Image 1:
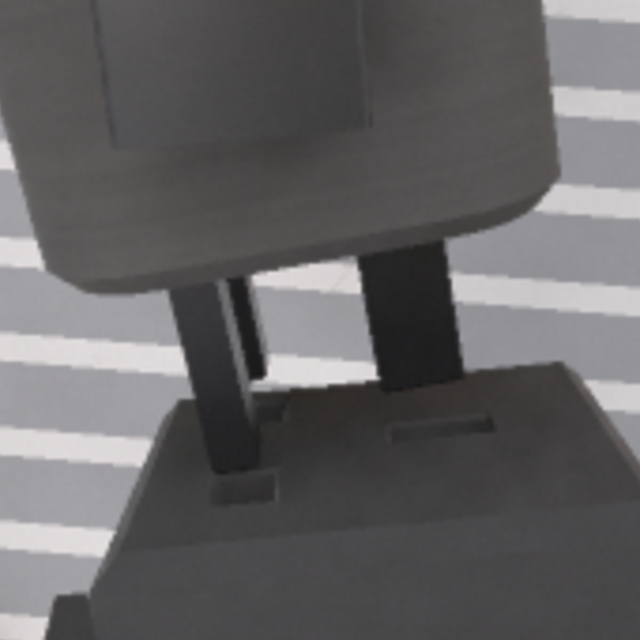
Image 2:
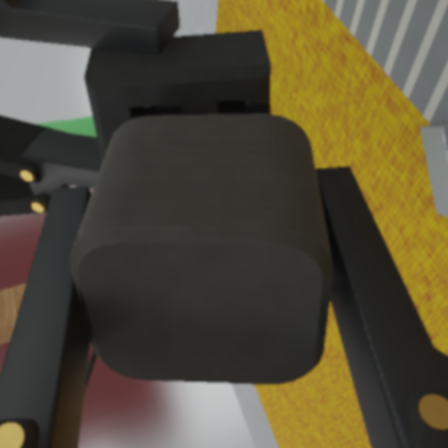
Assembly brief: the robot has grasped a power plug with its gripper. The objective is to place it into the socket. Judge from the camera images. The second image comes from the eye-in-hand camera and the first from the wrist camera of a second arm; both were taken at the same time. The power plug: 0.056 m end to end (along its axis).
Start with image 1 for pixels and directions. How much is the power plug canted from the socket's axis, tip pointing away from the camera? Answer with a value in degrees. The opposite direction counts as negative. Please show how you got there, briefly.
If it were straight, the power plug would be seen about 74° from end-on
It's seen about 69° from end-on
Its tail end leans 74 - 69 = 5° closer to the camera, so its tip points farther from the camera
Answer: +5
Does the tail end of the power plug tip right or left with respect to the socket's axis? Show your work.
Tip at [343, 395]
20 mm back along its center line: [302, 185]
If it were straight, that would be at [320, 179]
The difference has a component of 17.7 px left
At about 11.31 px/mm, that's 17.7 / 11.31 = 1.6 mm
Its tail end leans asin(1.6 / 20) = 5° that way, so its tip points right
Answer: Left
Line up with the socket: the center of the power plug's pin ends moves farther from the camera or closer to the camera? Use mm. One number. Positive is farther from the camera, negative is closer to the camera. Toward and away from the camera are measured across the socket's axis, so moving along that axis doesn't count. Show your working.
Image 1: tip at [343, 395], socket at [357, 435]
Image 2: tip at [214, 142], socket at [191, 141]
Let g be the gap along the axis, d the offset away from image 1's camera, and s the offset to the right in image 1
s ≈ -0.8 mm
In image 1 it looks 3.9 mm out along the axis: 0.95 g + 0.3 d = 3.9
In image 2 it looks 5.9 mm across the axis (right is positive): 1.0 d + 0.06 s = 5.9
Solving: g = 2.2 mm, d = 5.9 mm
Answer: -5.9
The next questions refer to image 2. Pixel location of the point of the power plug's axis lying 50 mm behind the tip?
[203, 294]
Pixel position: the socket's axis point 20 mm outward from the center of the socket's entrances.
[193, 194]
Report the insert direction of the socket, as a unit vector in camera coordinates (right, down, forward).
[-0.01, -0.63, 0.78]
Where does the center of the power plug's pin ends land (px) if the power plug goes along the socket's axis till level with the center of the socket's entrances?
[214, 137]
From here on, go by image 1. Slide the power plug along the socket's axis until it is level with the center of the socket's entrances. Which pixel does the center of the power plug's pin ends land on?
[345, 417]
